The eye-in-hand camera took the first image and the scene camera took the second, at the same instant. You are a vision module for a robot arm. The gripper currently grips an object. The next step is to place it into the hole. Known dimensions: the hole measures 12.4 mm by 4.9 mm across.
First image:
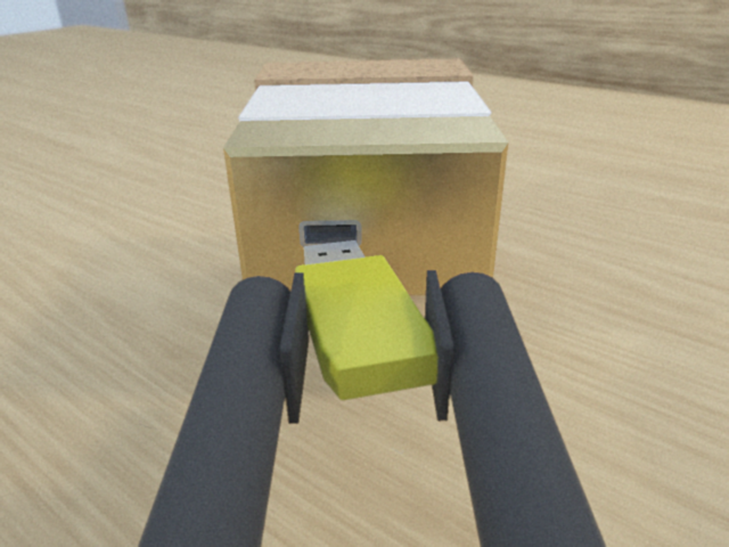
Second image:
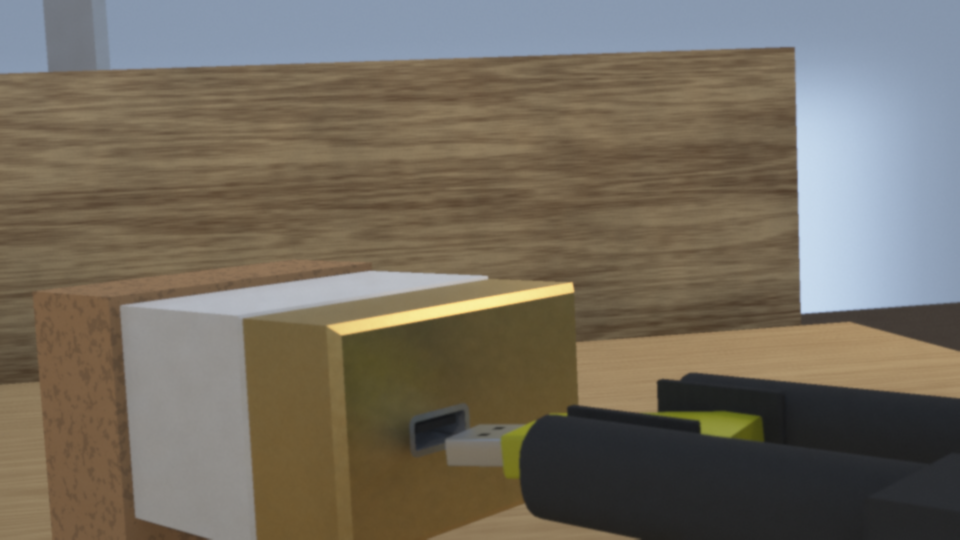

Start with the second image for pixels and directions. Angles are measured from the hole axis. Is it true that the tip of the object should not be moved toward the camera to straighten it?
Yes

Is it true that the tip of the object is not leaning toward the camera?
No

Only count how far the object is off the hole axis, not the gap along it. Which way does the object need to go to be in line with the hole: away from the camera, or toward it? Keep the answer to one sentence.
It needs to go toward the camera.

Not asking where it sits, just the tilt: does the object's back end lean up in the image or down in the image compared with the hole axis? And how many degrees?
Up, 8°
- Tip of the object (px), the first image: (330, 251)
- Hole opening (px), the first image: (330, 234)
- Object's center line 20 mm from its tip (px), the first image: (348, 291)
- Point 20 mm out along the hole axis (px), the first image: (326, 278)
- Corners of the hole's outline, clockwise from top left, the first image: (303, 225), (356, 224), (357, 242), (304, 243)
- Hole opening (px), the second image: (440, 429)
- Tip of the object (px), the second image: (463, 444)
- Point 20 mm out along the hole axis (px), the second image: (531, 444)
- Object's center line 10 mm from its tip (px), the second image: (516, 444)
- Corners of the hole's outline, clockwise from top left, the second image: (413, 422), (464, 409), (465, 436), (415, 451)
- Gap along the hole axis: 5.1 mm
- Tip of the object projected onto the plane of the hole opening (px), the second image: (441, 441)
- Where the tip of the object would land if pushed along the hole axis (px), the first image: (331, 241)
